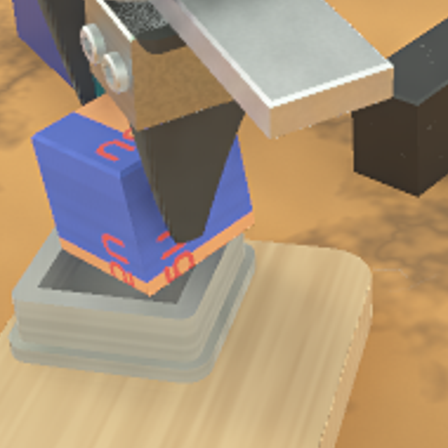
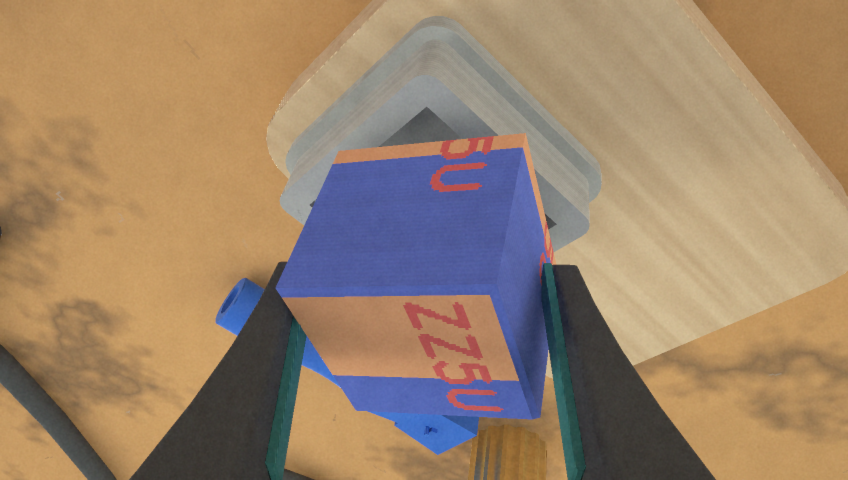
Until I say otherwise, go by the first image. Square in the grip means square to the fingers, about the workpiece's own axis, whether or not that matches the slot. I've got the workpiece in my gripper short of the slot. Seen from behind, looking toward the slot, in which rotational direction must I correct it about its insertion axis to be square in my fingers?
Clockwise
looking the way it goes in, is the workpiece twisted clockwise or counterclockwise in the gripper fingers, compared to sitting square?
counterclockwise
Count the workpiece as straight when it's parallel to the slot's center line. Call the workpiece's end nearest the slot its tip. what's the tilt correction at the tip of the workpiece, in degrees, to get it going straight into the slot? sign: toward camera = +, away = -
-2°
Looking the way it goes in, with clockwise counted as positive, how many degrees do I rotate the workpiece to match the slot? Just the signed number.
-31
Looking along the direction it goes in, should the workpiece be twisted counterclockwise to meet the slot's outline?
Yes.
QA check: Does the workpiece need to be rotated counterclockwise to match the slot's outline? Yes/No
Yes
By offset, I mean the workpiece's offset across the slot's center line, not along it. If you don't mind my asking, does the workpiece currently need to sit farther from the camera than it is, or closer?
farther
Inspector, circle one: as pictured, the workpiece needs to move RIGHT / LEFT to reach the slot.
Left
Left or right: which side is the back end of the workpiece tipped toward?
Left
